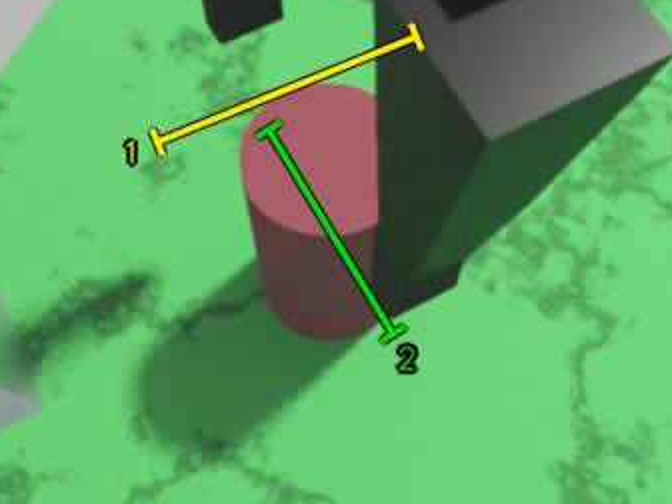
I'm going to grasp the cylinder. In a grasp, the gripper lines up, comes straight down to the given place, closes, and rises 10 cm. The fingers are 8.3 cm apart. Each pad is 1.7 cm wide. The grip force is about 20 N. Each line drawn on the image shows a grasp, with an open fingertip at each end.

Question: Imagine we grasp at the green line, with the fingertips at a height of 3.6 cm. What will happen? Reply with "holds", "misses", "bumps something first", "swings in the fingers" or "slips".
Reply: holds
